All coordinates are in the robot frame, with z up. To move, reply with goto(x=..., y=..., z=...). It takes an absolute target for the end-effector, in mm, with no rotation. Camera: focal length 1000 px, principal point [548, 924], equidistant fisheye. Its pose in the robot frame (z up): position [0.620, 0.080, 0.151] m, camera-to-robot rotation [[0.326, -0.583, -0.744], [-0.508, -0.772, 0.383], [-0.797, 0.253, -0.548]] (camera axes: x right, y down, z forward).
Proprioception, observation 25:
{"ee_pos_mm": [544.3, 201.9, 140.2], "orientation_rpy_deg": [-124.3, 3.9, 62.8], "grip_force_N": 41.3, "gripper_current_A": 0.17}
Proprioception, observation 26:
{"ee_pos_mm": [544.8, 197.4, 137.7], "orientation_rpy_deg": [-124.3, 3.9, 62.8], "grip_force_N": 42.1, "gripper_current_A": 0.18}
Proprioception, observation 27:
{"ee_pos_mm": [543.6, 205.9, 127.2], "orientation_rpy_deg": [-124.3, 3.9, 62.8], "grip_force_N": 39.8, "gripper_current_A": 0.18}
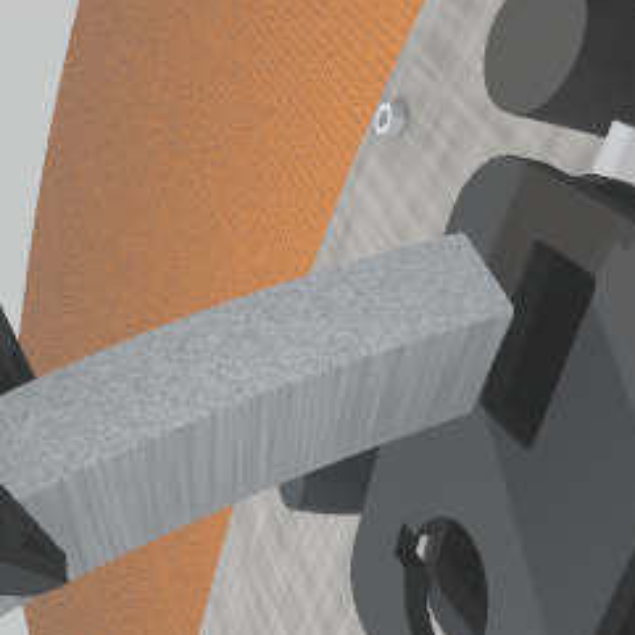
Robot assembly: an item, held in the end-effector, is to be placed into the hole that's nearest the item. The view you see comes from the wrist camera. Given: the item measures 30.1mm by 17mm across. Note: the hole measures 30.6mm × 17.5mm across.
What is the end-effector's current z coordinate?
127.2
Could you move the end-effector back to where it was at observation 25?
goto(x=544.3, y=201.9, z=140.2)
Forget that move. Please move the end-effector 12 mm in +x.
goto(x=555.6, y=205.9, z=127.2)
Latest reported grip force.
39.8 N
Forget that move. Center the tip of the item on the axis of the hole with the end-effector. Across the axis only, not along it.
goto(x=543.8, y=200.5, z=127.2)
